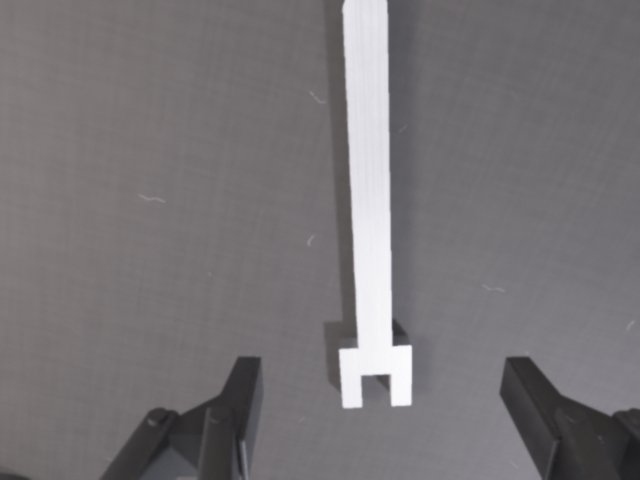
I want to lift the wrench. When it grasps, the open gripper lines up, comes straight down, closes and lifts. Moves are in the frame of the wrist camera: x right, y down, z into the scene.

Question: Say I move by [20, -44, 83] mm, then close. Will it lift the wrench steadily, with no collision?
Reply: Yes.

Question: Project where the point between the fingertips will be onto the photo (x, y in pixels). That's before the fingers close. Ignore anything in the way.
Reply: [399, 234]

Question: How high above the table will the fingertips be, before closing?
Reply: 3 mm
